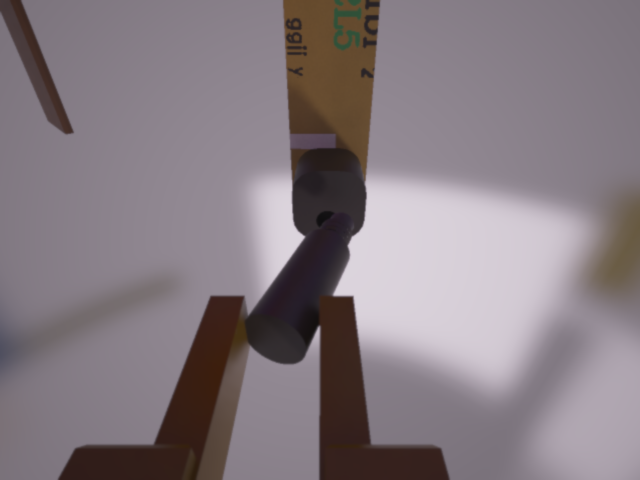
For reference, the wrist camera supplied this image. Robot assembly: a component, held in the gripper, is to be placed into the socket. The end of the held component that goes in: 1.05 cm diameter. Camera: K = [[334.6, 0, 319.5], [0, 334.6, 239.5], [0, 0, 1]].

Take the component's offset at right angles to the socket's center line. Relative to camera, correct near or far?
Far
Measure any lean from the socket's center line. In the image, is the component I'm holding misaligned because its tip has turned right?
Yes
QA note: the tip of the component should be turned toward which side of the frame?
Left
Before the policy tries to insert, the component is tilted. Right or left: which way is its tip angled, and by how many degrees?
Right, 18 degrees
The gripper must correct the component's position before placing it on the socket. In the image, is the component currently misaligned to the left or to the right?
To the right
